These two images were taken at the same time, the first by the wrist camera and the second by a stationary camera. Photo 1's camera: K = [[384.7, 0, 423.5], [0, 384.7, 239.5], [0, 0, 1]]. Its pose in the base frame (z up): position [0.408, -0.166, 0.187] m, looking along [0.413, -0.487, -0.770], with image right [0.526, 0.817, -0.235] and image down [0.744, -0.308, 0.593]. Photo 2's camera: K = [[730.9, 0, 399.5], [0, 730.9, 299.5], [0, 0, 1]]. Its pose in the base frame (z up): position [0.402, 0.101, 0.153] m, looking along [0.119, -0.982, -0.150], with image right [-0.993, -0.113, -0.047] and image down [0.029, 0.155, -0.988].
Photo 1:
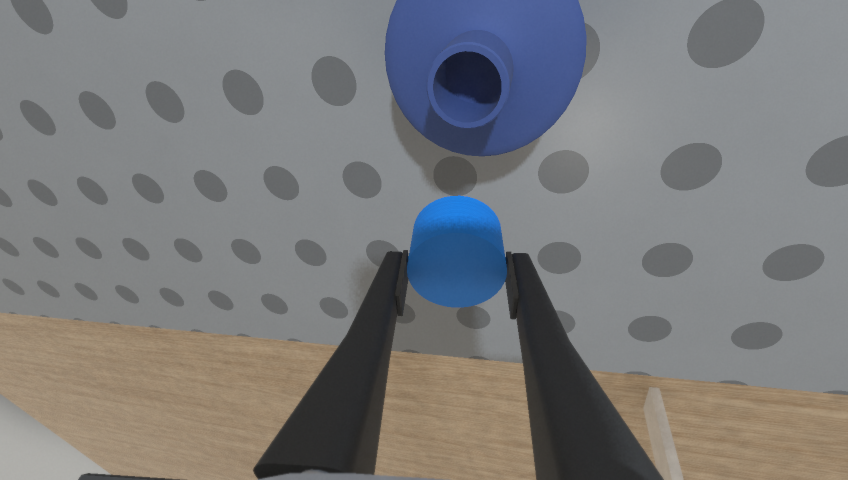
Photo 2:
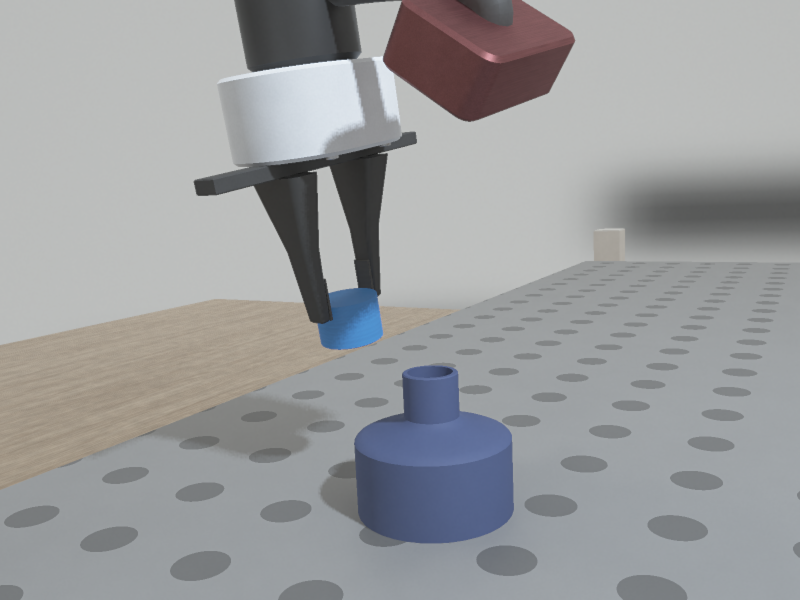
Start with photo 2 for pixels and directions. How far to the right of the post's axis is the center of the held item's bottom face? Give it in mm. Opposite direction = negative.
-33.0
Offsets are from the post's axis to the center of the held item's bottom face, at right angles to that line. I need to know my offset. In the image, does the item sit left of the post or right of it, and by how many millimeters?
Left of it, 33.0 mm
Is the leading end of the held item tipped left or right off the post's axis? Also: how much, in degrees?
5.7° right
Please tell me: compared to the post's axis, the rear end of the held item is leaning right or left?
Left
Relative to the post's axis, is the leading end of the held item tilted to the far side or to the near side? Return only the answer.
Far side
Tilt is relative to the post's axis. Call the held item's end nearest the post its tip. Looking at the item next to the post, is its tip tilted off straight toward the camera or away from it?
Its tip is tilted off away from the camera.
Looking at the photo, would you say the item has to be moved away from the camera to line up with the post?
No
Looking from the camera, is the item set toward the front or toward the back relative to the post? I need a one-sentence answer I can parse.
It is set toward the back.
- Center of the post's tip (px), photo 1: (466, 88)
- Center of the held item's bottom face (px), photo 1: (456, 233)
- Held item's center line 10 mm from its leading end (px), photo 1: (456, 252)
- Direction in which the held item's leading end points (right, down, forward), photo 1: [0.07, -0.60, 0.80]
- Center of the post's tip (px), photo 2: (430, 371)
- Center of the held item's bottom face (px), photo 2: (352, 338)
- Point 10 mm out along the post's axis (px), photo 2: (429, 348)
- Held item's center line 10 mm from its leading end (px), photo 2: (348, 317)
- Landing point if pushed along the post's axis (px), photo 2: (353, 361)
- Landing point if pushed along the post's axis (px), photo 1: (461, 215)
